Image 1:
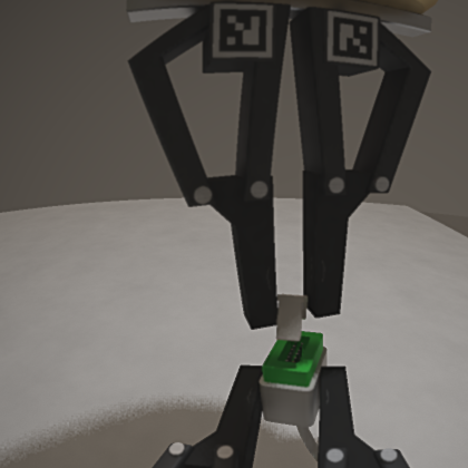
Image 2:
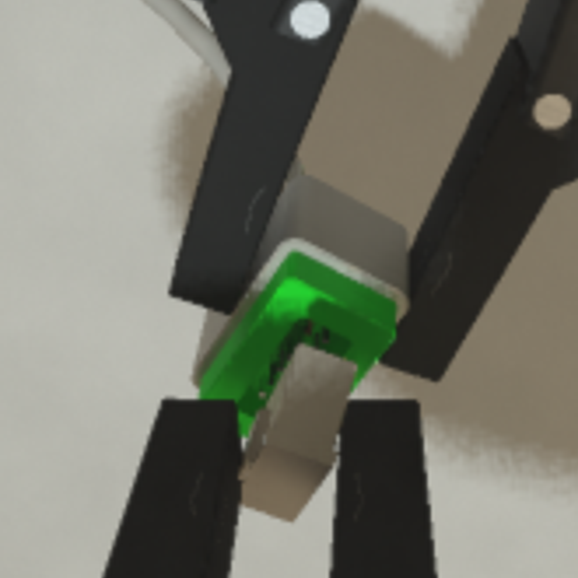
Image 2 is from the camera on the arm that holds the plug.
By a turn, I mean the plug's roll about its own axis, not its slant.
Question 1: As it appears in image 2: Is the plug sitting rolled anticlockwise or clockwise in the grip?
clockwise
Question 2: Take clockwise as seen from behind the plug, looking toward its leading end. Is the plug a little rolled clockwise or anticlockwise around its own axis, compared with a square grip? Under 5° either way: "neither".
clockwise
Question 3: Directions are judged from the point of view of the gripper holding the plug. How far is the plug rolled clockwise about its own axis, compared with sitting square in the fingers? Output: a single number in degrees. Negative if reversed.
19.4
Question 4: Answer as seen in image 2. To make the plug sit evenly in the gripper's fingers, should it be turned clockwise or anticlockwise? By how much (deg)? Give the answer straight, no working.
anticlockwise, 19.4°
